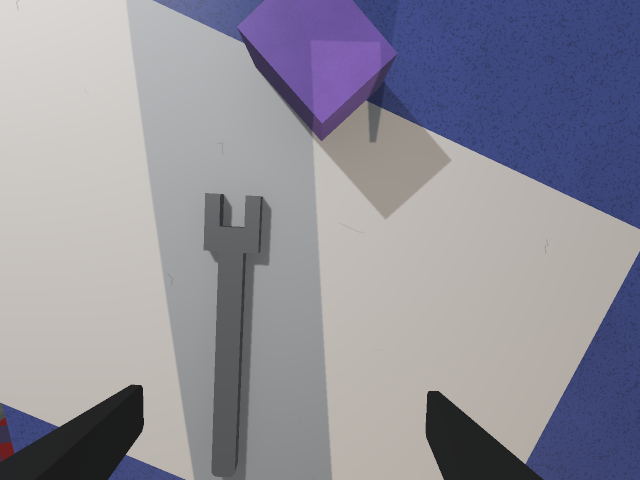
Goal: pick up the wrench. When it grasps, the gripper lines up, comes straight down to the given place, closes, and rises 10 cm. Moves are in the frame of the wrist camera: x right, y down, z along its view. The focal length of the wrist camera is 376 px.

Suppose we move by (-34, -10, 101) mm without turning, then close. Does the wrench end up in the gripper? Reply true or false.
true

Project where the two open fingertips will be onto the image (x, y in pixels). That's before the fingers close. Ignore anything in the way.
(164, 316) and (323, 319)

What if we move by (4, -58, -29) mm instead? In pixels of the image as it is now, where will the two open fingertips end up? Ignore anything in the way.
(104, 235) and (471, 243)

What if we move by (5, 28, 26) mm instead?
(184, 446) and (420, 450)

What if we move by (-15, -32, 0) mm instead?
(100, 310) and (383, 316)

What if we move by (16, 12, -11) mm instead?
(179, 460) and (487, 466)

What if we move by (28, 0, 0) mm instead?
(224, 406) and (507, 412)

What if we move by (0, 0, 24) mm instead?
(171, 379) and (409, 384)
